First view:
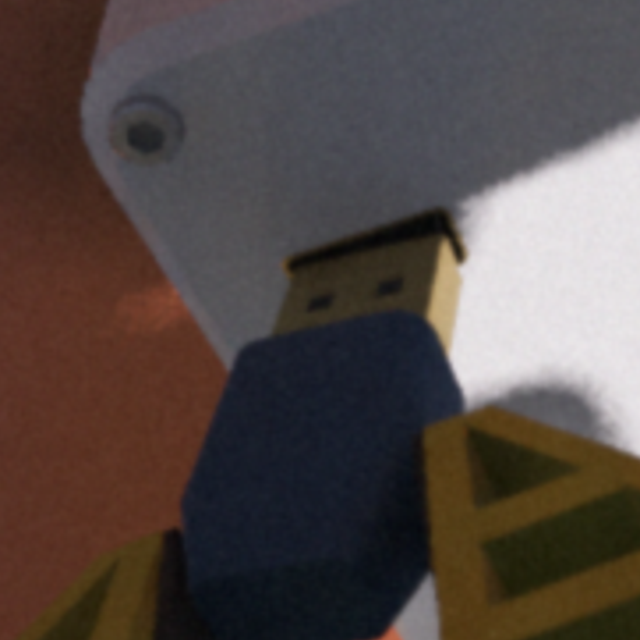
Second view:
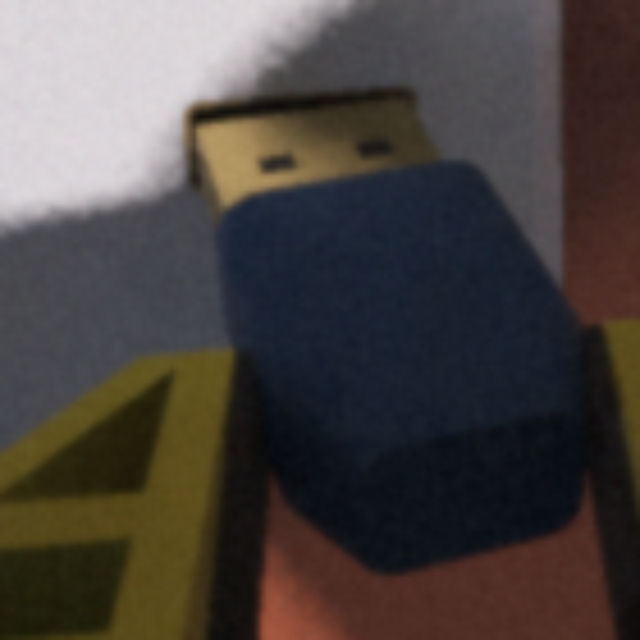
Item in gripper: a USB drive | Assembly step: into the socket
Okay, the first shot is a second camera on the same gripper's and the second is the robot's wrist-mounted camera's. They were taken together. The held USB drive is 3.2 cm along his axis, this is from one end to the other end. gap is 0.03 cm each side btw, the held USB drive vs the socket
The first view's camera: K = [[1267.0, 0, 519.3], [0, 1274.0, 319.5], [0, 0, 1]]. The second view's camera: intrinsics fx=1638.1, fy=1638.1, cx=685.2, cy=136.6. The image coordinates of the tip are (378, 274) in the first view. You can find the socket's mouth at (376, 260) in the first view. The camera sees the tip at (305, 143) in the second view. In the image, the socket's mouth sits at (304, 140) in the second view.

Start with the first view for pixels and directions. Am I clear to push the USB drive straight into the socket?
No. Tilt the USB drive's back end 10.5° to the right and 3.4° away from the viewer, pivoting on its tip. Then push it straight in.
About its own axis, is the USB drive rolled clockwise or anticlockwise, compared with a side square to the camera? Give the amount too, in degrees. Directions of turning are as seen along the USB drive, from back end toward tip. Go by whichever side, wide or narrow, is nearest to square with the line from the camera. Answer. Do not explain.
32.9° anticlockwise
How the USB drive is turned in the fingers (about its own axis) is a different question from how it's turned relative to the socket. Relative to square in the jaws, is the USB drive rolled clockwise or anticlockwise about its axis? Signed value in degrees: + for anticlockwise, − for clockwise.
-1.3
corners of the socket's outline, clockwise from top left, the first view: (283, 261), (444, 208), (467, 260), (311, 310)
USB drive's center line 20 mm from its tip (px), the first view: (330, 460)
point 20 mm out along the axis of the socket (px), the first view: (388, 455)
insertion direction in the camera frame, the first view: [-0.12, -0.64, 0.76]
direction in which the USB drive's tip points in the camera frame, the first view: [0.06, -0.60, 0.80]
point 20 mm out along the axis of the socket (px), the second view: (329, 300)
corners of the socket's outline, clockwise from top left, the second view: (187, 108), (411, 90), (415, 170), (195, 190)
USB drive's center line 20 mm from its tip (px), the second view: (399, 337)
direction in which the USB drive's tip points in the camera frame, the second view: [-0.41, -0.46, 0.79]
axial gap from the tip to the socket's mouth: 1.3 mm
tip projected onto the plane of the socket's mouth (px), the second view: (304, 135)
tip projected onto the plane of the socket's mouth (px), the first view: (377, 263)
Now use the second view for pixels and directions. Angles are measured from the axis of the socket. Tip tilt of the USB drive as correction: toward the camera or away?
As correction, the tip should be tilted 7.1° away from the camera.
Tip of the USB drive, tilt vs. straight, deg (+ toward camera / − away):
7.1°
